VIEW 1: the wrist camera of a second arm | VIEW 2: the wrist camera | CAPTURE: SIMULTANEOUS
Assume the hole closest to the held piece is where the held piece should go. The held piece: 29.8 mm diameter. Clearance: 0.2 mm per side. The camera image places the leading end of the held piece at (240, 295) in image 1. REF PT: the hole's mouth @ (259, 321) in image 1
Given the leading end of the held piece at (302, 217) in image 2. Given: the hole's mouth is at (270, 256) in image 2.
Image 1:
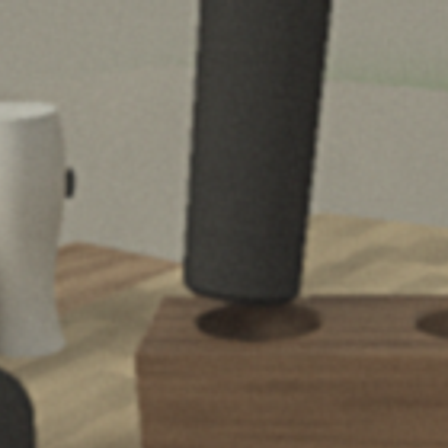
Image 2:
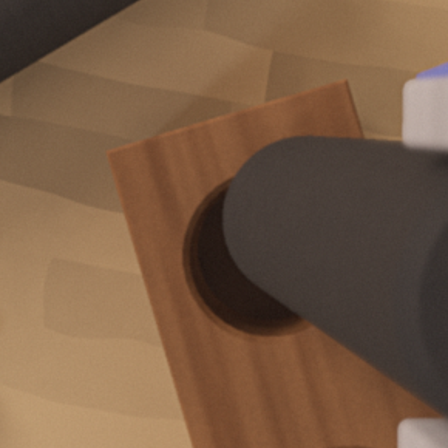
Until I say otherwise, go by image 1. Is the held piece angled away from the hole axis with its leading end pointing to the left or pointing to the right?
Left

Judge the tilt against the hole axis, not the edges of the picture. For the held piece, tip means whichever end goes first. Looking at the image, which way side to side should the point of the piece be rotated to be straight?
Right

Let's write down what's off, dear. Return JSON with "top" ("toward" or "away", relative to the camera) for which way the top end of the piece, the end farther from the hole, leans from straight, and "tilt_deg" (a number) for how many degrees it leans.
{"top": "away", "tilt_deg": 8}

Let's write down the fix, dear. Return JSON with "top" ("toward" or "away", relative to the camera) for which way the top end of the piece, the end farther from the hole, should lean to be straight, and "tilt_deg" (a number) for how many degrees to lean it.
{"top": "toward", "tilt_deg": 8}

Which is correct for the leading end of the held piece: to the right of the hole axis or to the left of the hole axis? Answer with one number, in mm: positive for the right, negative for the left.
-4.5

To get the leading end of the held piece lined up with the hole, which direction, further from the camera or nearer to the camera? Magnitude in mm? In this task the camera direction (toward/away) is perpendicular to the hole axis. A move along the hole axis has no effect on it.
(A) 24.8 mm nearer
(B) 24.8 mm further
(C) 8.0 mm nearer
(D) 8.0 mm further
C

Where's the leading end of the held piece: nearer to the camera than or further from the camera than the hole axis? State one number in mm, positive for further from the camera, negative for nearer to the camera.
8.0
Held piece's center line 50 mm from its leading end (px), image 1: (260, 63)
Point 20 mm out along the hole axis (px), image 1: (257, 234)
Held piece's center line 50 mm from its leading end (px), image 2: (372, 241)
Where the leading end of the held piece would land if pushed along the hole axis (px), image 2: (302, 217)
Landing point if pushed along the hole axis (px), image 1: (241, 311)
